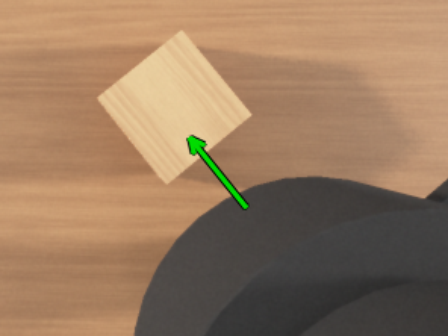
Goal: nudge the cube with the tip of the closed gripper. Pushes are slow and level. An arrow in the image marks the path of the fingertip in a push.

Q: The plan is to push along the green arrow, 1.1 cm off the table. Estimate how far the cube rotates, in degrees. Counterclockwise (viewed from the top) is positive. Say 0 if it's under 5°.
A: 0

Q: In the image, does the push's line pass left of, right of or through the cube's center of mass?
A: Through it

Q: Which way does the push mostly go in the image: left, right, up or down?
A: up
